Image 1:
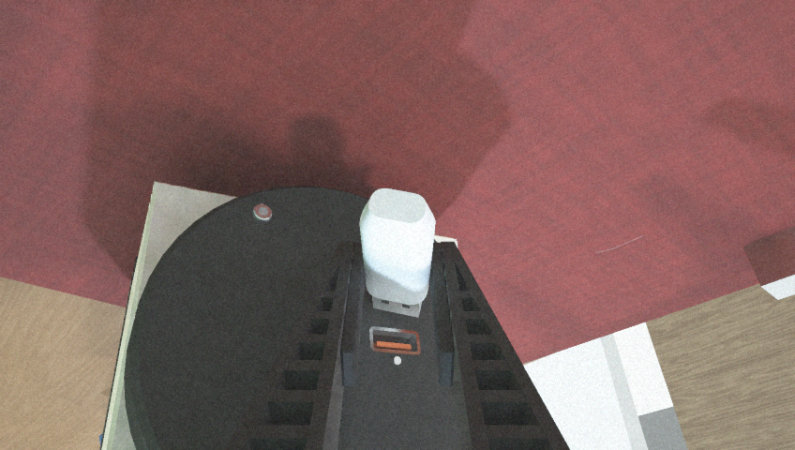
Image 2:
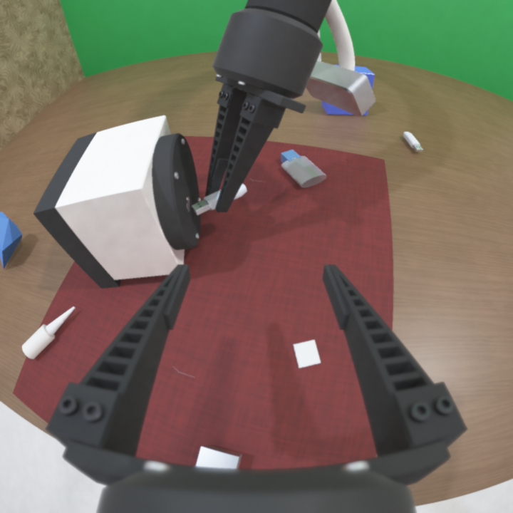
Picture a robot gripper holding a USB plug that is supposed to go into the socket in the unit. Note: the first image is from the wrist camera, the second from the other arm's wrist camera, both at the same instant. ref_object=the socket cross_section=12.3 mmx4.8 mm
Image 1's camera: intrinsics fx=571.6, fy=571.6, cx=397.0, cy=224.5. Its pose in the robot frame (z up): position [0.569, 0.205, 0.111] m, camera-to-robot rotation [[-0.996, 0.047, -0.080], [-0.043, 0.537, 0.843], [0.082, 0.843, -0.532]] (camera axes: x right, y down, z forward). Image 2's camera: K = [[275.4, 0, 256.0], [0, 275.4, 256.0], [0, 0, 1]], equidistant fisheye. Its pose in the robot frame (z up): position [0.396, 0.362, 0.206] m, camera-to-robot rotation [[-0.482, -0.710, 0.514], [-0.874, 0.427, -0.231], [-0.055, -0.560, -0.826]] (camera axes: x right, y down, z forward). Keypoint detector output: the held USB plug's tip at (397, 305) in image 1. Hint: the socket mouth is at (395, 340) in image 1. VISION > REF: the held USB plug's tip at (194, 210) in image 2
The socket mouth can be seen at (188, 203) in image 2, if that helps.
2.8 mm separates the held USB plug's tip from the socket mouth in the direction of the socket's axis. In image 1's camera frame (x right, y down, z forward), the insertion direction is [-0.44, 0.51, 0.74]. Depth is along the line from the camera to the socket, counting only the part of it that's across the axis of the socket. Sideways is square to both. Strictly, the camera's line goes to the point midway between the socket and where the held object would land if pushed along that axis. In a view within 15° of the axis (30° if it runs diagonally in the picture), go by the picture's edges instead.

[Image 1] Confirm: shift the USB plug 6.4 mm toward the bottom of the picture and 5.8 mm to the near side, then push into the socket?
Not yet. Swing the USB plug's tail end 17° toward the bottom of the picture and 20° to the far side, pivoting on its tip. Roll it 17° counterclockwise, as seen from its tail end. Then make that move, and slide it straight in.
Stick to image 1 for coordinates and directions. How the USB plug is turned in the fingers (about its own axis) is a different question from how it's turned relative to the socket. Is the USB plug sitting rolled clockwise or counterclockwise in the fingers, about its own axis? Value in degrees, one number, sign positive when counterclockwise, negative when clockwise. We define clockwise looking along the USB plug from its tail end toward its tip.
-13
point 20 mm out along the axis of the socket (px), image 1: (433, 309)
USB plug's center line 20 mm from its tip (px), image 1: (397, 269)
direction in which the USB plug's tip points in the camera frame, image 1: [0.00, 0.53, 0.85]
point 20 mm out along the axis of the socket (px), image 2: (213, 200)
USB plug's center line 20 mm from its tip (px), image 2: (215, 200)
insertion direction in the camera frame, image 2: [-0.99, 0.11, -0.01]
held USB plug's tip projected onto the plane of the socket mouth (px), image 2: (190, 211)
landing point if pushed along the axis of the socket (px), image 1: (392, 309)
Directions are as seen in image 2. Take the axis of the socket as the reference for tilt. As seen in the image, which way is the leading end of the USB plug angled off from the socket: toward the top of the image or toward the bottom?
bottom
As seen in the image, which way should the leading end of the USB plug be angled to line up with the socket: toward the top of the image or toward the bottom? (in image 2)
top
